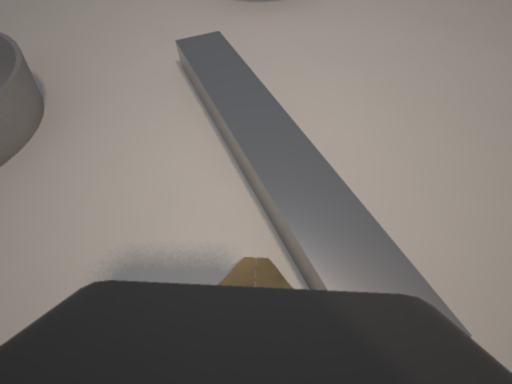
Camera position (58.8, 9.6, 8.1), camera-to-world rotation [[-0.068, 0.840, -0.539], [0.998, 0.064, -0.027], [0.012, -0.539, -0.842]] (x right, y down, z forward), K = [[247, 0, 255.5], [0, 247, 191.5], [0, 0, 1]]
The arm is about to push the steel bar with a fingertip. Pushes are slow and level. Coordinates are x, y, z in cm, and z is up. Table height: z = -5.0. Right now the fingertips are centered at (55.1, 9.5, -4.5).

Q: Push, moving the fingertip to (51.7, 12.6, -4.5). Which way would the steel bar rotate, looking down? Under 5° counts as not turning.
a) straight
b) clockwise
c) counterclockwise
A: c
